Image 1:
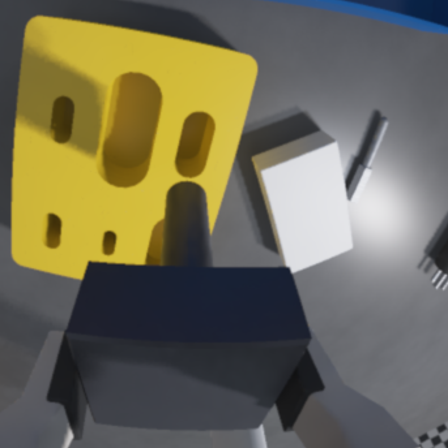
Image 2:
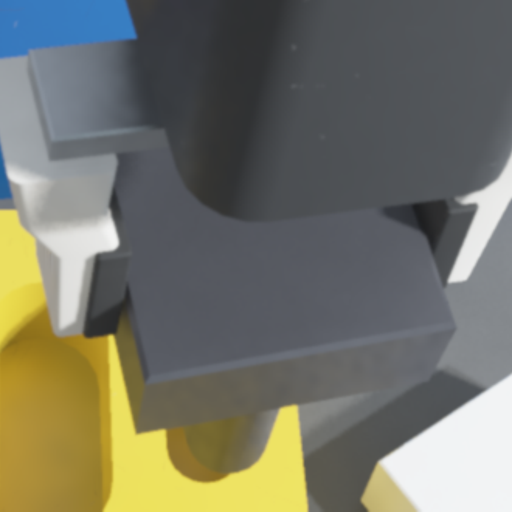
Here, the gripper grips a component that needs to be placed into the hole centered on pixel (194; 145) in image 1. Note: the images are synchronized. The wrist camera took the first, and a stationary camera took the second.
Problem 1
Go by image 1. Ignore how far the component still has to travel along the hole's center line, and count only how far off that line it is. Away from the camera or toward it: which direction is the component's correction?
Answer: Toward the camera.

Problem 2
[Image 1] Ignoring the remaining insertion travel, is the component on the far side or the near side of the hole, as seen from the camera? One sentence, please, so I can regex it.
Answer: It is on the far side.

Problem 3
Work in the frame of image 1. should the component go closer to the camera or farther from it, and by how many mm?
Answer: closer to the camera, 15.7 mm

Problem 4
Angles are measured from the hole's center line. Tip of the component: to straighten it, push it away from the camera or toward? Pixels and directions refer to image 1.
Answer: Away

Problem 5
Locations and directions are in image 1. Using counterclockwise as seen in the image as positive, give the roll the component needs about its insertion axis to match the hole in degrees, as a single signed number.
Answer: -10.7

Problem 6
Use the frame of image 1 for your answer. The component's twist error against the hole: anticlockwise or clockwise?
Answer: The twist error is anticlockwise.

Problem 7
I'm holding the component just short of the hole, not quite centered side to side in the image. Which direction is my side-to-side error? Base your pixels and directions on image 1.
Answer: Leftward.

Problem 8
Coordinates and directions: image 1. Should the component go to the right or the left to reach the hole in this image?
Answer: The right

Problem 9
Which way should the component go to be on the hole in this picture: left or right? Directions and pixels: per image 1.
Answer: right

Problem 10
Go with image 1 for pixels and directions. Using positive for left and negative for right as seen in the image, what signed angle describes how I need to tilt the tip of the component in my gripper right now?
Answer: 3.8°

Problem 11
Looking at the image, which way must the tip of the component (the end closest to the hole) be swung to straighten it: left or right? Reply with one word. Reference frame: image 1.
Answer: left
